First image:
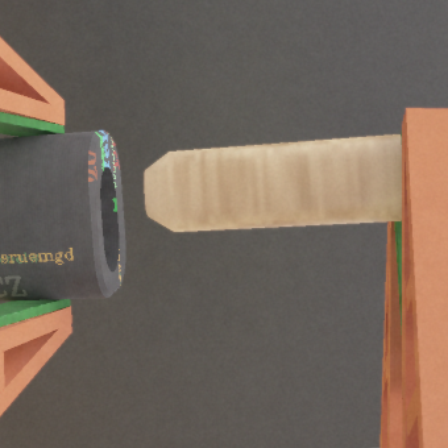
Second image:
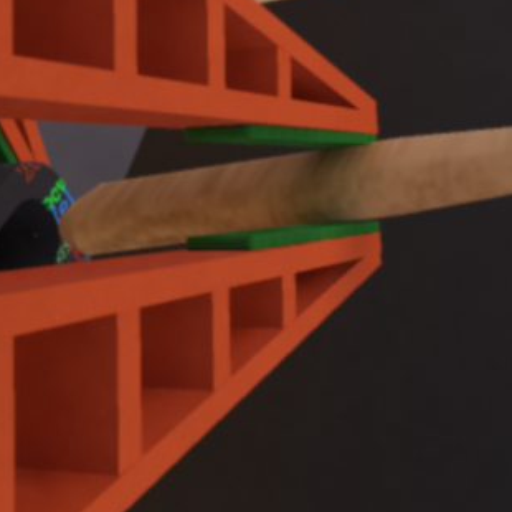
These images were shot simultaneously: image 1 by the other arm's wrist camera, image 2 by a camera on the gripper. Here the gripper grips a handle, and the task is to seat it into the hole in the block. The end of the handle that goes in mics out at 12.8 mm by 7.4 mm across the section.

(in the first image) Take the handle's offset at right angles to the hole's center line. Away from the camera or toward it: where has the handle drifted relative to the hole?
Toward it

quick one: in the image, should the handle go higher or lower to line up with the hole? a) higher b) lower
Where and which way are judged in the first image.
b

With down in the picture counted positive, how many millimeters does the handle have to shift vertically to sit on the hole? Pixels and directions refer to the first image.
3.9 mm

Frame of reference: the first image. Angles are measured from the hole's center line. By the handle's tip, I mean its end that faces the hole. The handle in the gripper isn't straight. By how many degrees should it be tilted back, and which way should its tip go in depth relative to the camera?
3°, tip toward the camera

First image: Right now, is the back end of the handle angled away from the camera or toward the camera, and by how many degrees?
Toward the camera, 3 degrees
